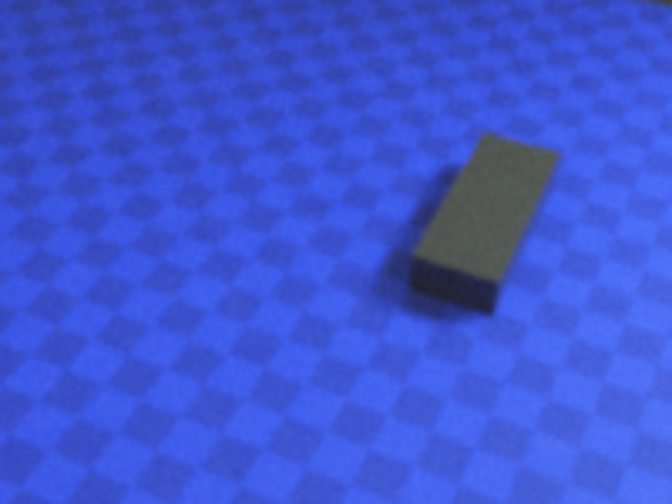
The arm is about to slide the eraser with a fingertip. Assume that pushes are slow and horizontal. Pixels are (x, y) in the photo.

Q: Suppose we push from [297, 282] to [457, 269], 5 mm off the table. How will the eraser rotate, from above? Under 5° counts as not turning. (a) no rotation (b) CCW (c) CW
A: b
